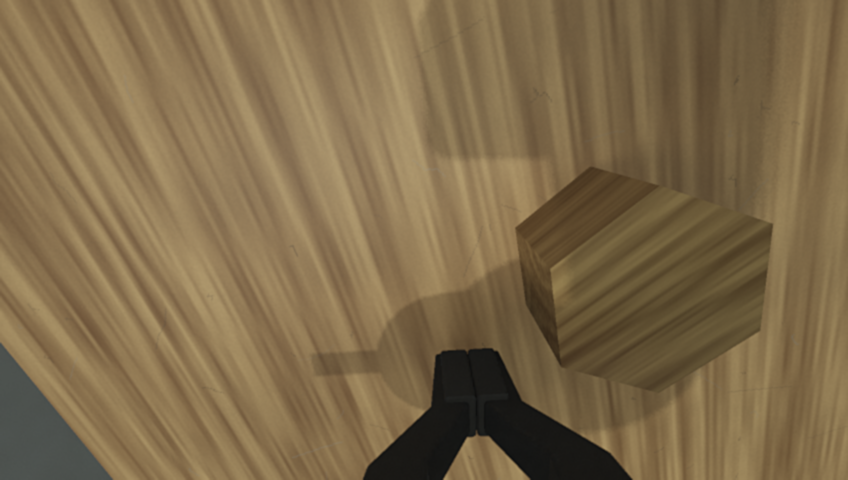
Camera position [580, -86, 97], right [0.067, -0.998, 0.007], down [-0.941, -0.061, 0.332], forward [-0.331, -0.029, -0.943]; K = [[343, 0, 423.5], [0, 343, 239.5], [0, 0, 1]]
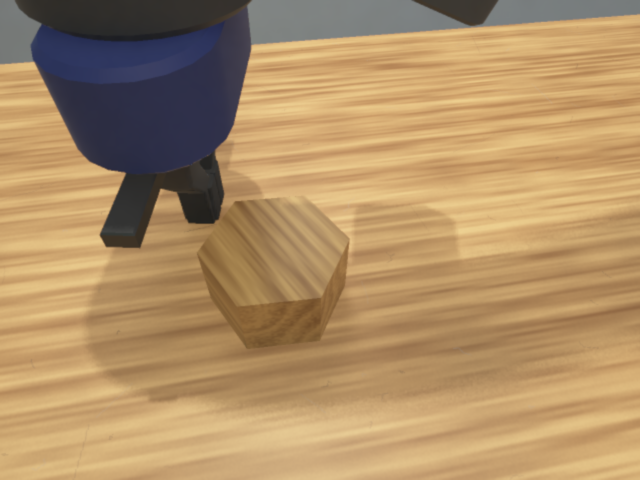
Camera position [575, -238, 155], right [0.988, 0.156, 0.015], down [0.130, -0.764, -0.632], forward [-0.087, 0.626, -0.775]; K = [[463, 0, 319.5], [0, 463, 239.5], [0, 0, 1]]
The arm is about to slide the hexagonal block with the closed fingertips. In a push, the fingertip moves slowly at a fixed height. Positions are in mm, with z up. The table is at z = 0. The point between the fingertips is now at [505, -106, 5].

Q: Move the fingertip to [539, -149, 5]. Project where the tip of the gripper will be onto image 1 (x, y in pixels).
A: [621, 281]

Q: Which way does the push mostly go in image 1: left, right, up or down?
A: right

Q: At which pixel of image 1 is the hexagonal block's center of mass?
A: [622, 273]

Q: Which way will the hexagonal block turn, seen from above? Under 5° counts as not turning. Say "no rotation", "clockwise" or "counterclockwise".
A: counterclockwise
